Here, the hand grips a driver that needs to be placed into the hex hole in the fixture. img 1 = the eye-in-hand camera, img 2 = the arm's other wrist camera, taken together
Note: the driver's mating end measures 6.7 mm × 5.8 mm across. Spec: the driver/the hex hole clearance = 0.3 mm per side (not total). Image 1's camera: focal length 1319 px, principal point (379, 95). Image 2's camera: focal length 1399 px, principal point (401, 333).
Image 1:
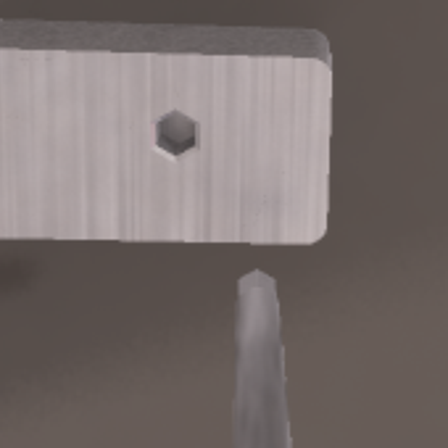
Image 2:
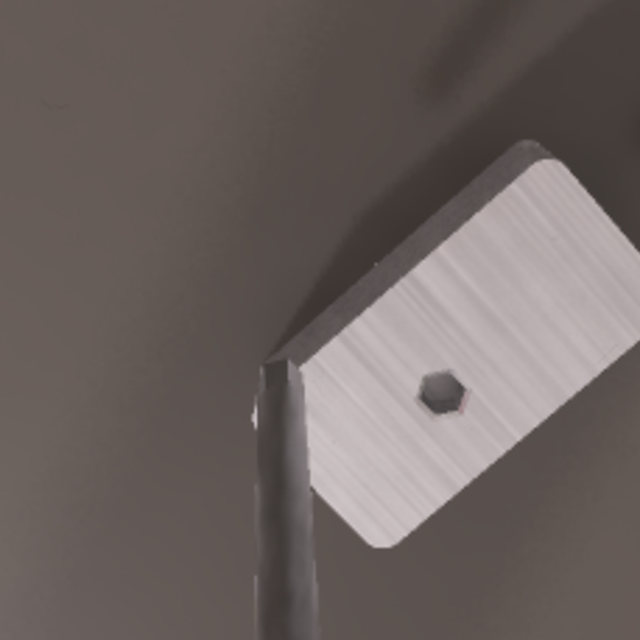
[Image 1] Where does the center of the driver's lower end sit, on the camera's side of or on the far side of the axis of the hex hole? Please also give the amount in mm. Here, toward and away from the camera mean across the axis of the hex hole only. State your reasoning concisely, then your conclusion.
Image 1: tip at (256, 288), hex hole at (175, 136)
Image 2: tip at (280, 377), hex hole at (443, 395)
Let g be the gap along the axis, d the offset away from image 1's camera, and s the offset to the right in image 1
s ≈ 17.6 mm
In image 1 it looks 19.3 mm out along the axis: 0.3 g + 0.94 d - 0.13 s = 19.3
In image 2 it looks -8.7 mm out along the axis: 0.31 g - 0.91 d + 0.28 s = -8.7
Solving: g = 12.1 mm, d = 19.1 mm
=> Far side, 19.1 mm
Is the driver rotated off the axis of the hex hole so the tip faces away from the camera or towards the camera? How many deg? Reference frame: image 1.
Away, 6°
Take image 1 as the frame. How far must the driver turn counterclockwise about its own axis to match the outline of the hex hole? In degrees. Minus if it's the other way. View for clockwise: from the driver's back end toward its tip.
0
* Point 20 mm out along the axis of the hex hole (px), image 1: (162, 174)
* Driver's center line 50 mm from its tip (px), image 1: (260, 410)
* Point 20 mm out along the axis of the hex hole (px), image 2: (454, 437)
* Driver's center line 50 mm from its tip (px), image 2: (284, 550)
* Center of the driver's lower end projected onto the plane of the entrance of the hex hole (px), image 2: (283, 355)
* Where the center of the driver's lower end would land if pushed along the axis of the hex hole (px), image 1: (259, 260)
